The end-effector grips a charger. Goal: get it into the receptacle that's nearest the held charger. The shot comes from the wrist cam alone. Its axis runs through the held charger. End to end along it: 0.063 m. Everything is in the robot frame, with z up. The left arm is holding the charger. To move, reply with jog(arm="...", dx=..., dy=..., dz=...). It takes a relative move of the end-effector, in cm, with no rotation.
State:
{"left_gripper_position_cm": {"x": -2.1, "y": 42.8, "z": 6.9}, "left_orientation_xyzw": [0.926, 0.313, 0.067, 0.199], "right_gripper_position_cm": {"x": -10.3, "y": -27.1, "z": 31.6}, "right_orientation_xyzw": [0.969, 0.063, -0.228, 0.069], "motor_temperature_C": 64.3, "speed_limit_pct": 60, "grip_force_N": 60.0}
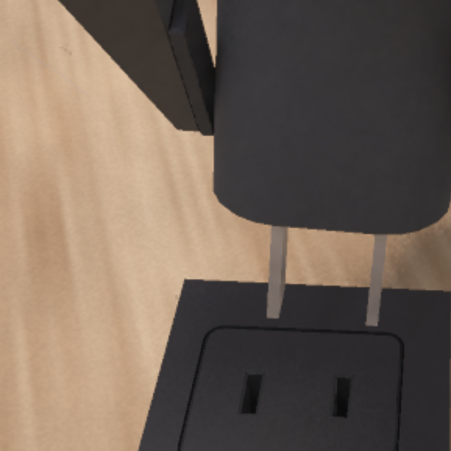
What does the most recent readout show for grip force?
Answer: 60.0 N
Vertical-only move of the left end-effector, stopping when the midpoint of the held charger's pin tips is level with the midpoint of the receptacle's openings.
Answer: jog(arm="left", dx=0.0, dy=0.0, dz=-1.9)
